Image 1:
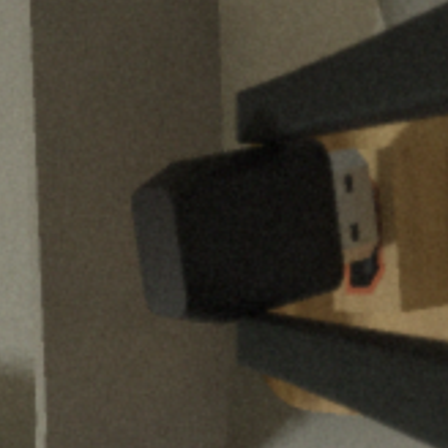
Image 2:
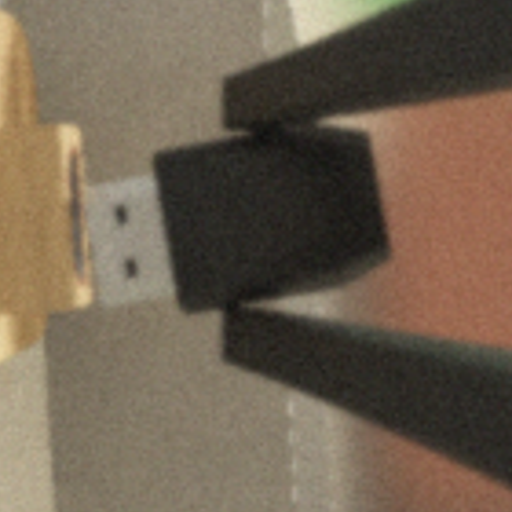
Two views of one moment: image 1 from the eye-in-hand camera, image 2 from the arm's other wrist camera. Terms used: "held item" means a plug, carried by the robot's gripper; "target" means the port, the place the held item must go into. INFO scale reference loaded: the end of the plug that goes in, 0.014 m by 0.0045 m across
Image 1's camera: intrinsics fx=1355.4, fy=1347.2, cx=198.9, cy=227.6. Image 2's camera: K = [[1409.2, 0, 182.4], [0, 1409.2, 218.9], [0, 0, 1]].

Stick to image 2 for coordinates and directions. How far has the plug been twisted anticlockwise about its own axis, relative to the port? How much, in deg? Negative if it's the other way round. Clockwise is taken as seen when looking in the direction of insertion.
-2
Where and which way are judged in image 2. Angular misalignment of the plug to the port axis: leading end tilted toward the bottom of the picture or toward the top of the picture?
Down
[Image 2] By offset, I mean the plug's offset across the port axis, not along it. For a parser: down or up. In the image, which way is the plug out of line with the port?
down
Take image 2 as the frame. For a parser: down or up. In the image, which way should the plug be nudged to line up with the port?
up
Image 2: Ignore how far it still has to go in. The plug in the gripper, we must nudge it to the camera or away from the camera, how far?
Away from the camera, 2.3 mm.
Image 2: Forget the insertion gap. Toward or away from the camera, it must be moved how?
Away from the camera
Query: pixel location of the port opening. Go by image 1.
(361, 231)
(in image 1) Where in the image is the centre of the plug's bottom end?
(361, 202)
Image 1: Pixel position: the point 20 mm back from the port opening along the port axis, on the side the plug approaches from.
(246, 242)
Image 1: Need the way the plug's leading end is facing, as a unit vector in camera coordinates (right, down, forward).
[0.75, -0.18, 0.63]
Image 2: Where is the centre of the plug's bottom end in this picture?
(93, 247)
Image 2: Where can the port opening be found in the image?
(76, 216)
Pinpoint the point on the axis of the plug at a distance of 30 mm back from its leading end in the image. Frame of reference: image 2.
(351, 200)
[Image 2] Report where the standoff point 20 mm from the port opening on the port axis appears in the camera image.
(246, 204)
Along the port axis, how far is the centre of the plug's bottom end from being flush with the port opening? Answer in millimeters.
2.2 mm
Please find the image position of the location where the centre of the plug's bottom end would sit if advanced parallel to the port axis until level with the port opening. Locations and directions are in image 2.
(74, 248)
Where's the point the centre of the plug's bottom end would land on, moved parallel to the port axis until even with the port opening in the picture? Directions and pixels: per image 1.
(373, 201)
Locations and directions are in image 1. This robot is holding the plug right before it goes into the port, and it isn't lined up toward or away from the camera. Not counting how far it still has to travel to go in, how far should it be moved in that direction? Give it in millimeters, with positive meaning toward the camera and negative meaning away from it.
-2.5 mm
